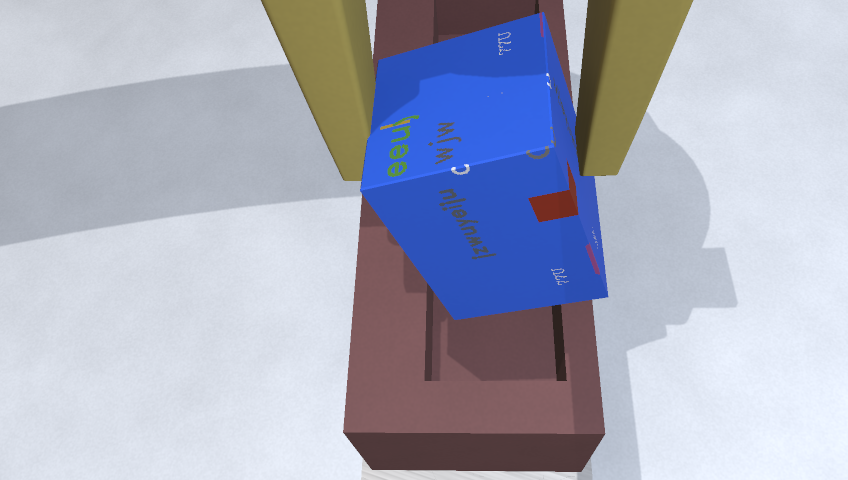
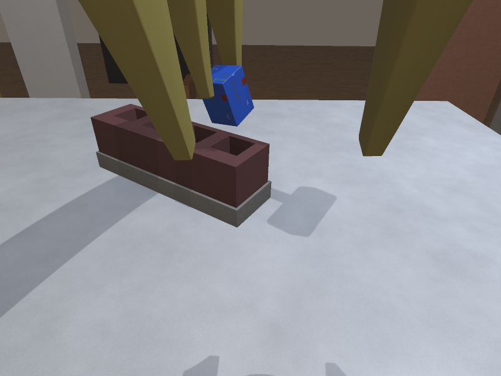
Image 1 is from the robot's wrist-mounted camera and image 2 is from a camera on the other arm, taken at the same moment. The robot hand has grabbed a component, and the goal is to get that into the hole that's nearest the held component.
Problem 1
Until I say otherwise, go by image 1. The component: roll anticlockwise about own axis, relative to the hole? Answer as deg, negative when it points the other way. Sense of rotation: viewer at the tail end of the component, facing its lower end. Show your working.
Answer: Across its lower end, its midline runs from (457, 258) to (601, 232)
Matched to the hole, that would run from (457, 258) to (601, 232)
So it's rolled about 0°
=> 0
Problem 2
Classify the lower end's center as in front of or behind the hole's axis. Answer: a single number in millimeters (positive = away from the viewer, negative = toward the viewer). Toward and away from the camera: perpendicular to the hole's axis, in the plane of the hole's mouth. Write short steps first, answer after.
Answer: Image 1: lower end at (526, 245), hole at (493, 315)
Image 2: lower end at (233, 115), hole at (232, 145)
Let g be the gap along the axis, d the offset away from image 1's camera, and s the offset to the right in image 1
s ≈ 5.5 mm
In image 1 it looks 12.5 mm out along the axis: 0.38 g + 0.92 d - 0.05 s = 12.5
In image 2 it looks 24.4 mm out along the axis: 0.9 g + 0.29 d + 0.32 s = 24.4
Solving: g = 23.9 mm, d = 4.0 mm
=> 4.0
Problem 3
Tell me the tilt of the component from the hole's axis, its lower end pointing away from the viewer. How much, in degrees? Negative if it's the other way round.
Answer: -6
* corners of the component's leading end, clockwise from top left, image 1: (458, 202), (594, 174), (608, 298), (455, 320)
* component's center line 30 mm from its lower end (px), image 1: (472, 133)
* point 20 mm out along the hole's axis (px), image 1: (494, 273)
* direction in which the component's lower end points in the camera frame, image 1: [0.37, 0.55, 0.74]
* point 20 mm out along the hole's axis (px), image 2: (232, 123)
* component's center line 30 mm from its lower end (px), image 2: (221, 82)
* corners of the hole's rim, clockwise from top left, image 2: (209, 147), (229, 135), (255, 143), (236, 155)
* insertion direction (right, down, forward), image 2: [-0.01, 0.84, 0.54]
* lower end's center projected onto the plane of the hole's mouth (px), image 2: (233, 141)
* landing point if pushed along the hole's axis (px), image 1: (521, 299)
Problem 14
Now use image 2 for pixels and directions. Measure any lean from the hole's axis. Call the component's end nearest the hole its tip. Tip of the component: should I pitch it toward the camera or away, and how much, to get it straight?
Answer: Toward, 10°
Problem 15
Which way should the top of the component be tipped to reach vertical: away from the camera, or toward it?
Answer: away
